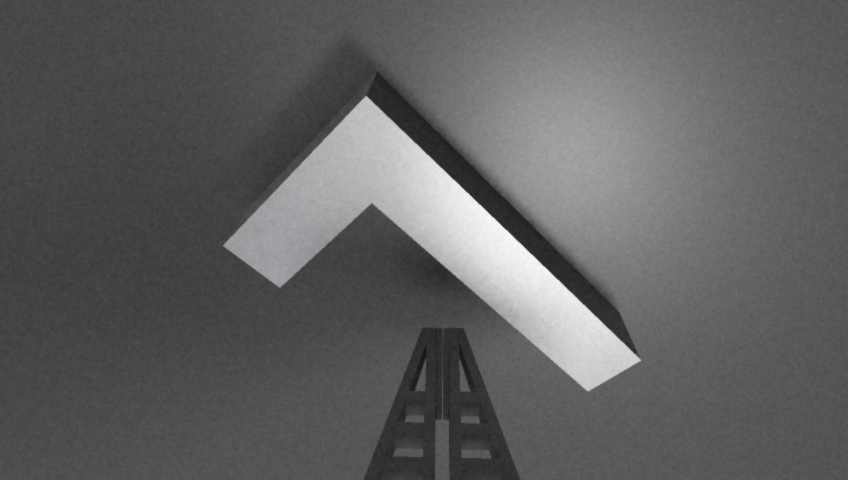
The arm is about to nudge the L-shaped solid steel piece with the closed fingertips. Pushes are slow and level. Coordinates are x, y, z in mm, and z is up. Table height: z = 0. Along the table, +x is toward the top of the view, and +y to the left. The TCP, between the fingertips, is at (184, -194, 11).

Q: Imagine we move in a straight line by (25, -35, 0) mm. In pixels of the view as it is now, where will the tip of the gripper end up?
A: (598, 253)

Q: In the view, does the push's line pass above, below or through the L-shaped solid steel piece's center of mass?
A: Below it

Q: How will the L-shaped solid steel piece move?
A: It slides, and turns counterclockwise by about 30° (seen from above).
